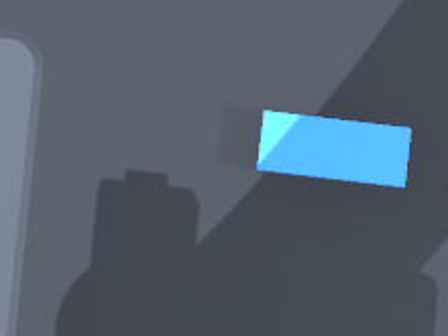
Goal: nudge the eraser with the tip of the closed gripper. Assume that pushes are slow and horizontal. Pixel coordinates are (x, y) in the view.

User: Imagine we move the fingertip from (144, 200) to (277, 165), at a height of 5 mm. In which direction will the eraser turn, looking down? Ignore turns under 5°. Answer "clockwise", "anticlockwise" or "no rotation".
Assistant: no rotation
